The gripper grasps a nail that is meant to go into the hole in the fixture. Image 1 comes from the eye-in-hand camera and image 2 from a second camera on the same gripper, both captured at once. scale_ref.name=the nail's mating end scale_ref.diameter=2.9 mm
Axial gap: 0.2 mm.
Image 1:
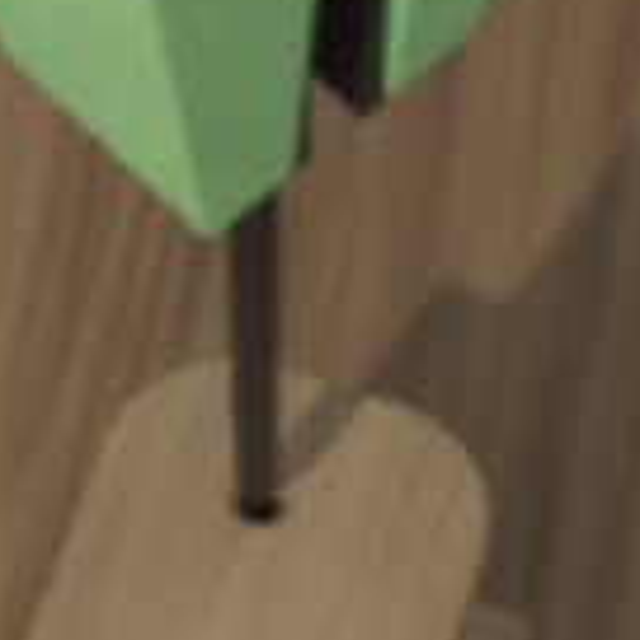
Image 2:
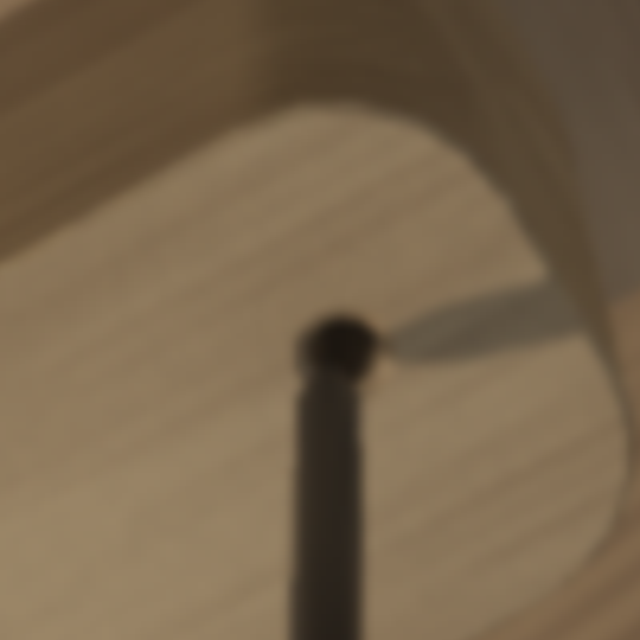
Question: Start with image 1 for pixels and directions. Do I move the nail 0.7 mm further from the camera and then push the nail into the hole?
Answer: Yes. It's already straight, so go ahead.
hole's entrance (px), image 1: [261, 496]
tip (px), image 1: [256, 505]
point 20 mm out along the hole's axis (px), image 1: [267, 349]
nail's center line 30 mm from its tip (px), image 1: [253, 283]
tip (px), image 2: [329, 365]
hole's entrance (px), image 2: [344, 356]
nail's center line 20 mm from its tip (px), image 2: [327, 571]
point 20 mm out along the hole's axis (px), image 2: [360, 560]
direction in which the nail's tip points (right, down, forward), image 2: [-0.04, -0.51, 0.86]
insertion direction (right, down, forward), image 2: [-0.07, -0.51, 0.86]
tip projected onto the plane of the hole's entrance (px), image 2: [329, 363]
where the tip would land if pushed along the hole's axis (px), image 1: [256, 506]
